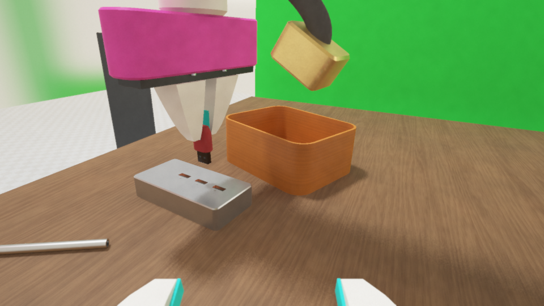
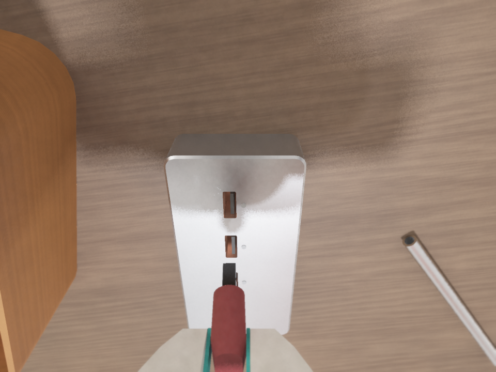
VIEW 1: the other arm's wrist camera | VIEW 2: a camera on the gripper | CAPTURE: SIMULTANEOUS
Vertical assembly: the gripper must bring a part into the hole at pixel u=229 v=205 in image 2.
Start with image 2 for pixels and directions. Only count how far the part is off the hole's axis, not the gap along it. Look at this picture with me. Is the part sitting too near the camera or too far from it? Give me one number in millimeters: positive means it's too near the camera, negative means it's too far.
-15 mm

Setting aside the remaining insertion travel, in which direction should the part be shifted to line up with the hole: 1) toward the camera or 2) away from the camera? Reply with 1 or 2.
1

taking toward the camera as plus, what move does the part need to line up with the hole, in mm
+15 mm

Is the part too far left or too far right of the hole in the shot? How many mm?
Right, 2 mm

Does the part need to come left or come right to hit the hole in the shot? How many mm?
Left, 2 mm

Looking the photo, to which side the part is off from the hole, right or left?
Right

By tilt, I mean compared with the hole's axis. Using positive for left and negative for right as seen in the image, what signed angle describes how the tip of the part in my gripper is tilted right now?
2.2°
